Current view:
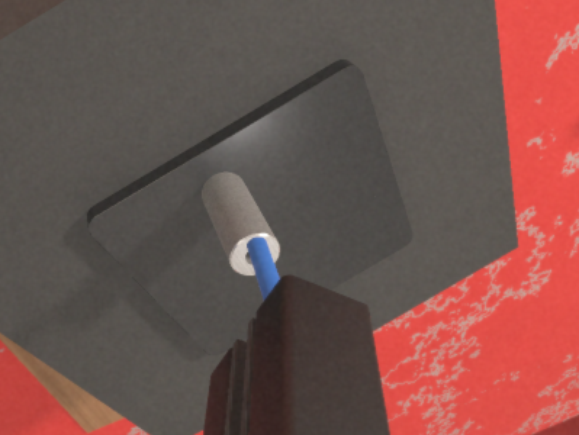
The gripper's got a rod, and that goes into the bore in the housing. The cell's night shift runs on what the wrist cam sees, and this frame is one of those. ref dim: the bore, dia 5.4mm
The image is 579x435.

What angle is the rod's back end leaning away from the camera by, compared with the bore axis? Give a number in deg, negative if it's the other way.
+7
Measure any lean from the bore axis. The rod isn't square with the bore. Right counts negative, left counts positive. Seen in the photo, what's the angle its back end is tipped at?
7°
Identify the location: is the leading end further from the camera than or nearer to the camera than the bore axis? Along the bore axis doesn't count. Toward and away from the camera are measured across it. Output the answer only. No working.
nearer
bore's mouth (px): [255, 256]
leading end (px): [256, 243]
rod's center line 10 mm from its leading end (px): [267, 276]
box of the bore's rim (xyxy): [245, 247, 266, 264]
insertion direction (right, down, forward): [-0.34, -0.61, 0.71]
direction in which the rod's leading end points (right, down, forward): [-0.27, -0.74, 0.62]
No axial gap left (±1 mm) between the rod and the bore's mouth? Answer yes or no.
no
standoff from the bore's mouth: 5.2 mm
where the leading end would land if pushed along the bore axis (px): [249, 230]
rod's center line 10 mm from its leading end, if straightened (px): [270, 270]
